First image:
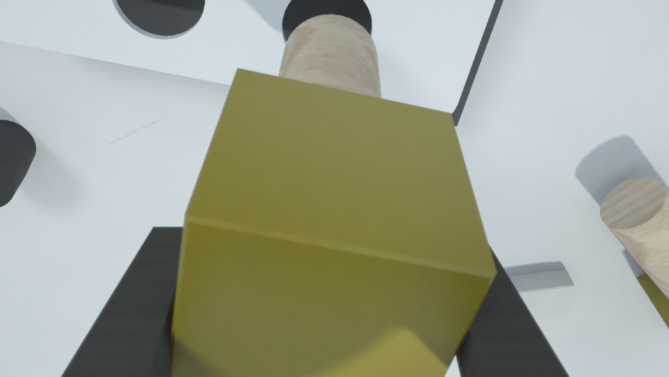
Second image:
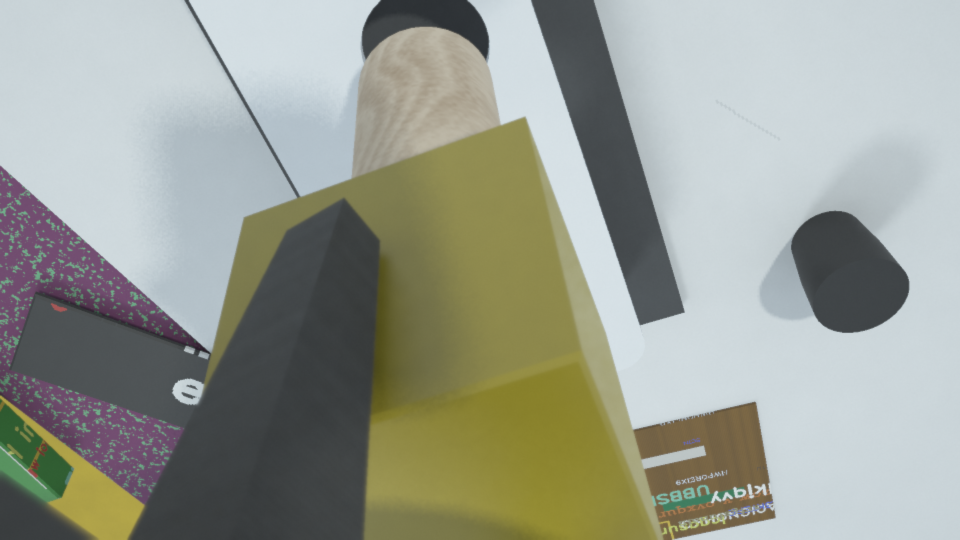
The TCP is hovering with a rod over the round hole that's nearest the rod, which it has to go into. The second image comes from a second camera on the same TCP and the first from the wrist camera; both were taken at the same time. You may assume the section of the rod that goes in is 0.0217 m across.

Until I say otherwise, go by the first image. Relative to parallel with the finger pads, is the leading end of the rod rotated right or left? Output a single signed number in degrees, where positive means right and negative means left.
2.4

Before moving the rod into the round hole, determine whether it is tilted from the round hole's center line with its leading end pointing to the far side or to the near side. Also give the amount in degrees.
1.3° to the near side

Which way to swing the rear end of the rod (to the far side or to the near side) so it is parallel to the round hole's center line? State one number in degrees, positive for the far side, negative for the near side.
-1.3

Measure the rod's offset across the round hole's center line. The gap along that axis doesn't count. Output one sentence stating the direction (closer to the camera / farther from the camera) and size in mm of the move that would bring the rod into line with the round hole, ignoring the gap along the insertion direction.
Move it 0.8 mm closer to the camera.

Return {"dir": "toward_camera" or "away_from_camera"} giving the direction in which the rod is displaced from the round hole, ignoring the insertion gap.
{"dir": "away_from_camera"}

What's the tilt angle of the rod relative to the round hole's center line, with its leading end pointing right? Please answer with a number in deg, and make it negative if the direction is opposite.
2.5

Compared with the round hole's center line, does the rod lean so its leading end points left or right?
Right
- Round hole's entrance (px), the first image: (327, 29)
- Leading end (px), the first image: (330, 60)
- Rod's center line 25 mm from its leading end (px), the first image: (327, 111)
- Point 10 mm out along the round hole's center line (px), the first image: (327, 42)
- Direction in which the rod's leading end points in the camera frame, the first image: [0.03, -0.57, 0.82]
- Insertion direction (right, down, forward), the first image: [-0.02, -0.55, 0.84]
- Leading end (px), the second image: (425, 91)
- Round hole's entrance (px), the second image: (425, 48)
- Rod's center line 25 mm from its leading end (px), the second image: (430, 172)
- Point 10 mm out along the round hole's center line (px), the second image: (424, 71)
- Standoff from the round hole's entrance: 19.5 mm
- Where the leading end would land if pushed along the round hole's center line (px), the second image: (427, 44)
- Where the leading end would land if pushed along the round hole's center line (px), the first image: (328, 32)
